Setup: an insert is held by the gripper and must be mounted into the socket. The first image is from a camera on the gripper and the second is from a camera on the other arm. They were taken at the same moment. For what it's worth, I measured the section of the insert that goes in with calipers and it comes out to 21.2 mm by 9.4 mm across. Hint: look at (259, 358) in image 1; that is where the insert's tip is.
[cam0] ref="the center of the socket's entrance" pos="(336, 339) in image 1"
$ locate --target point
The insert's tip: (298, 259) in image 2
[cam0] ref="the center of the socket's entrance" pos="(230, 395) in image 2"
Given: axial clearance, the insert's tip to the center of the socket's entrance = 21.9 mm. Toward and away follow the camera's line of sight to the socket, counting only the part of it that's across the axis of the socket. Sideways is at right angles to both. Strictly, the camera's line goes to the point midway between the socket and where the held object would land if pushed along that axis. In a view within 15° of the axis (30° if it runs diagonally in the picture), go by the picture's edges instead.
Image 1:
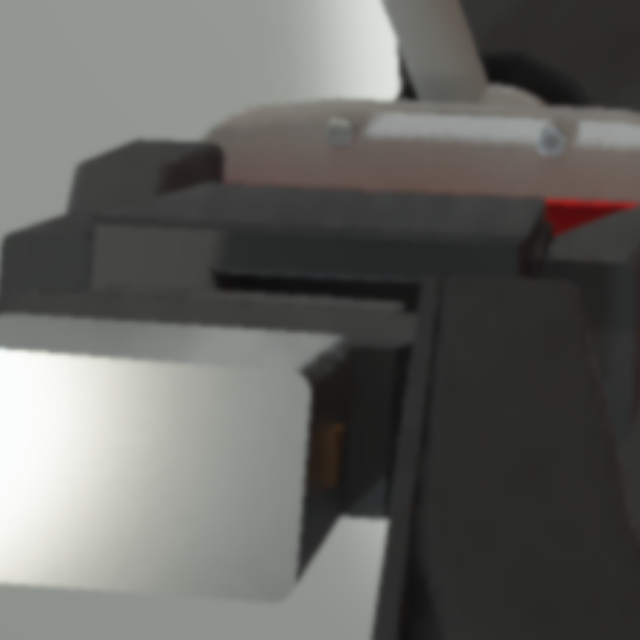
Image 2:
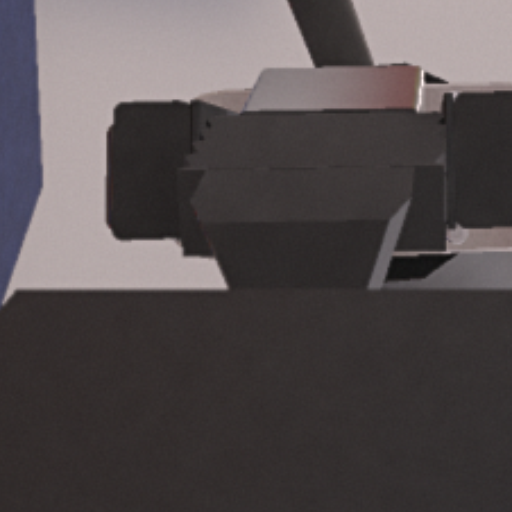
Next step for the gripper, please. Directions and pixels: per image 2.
Tilt the insert's rear end 2 deg right and 2 deg away from the camera, pivoting on its leading end. Shift the insert 1 mm left and 3 mm away from the camera. Then push it straight in.
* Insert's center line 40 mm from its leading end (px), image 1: (103, 455)
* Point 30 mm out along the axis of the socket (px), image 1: (263, 411)
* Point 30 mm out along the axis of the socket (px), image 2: (290, 245)
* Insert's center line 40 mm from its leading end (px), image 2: (340, 114)
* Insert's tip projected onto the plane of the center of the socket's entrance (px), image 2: (256, 372)
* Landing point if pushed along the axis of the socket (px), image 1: (313, 314)

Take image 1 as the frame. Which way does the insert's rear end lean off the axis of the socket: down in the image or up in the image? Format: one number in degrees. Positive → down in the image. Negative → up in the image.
-3

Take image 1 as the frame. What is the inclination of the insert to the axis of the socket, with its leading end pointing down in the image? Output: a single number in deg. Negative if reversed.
3
